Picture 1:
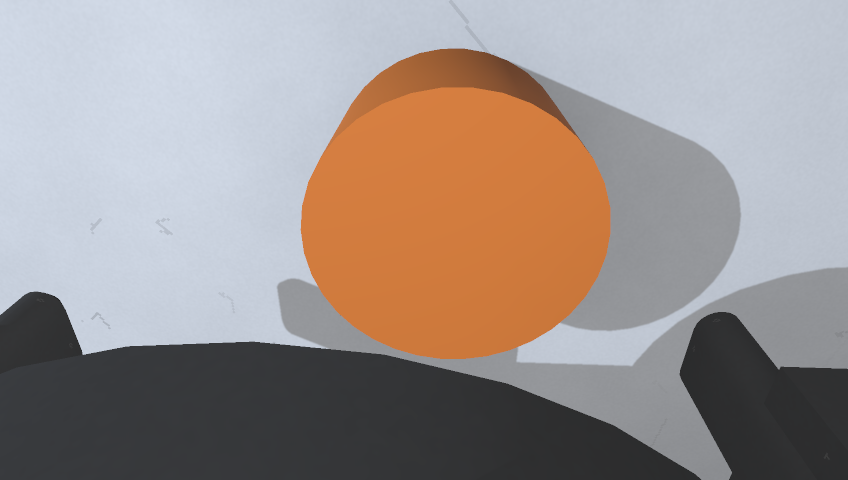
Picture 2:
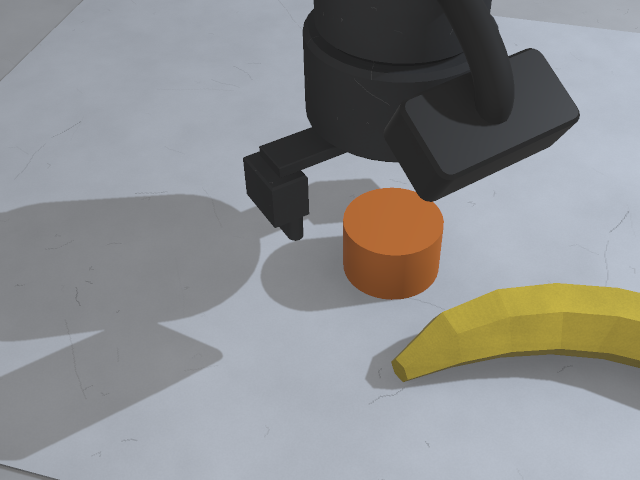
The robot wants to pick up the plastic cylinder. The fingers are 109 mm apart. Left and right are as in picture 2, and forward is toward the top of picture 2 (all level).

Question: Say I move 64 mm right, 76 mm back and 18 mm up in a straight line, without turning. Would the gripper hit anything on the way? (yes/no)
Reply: no
